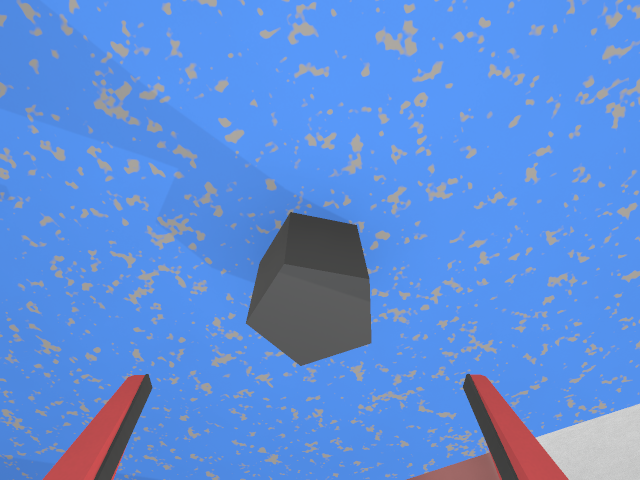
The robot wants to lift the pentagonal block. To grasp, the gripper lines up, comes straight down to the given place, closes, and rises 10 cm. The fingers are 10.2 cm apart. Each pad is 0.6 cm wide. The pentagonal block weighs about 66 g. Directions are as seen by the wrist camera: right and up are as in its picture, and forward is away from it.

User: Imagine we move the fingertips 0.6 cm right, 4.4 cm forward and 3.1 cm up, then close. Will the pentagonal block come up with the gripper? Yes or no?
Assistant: Yes
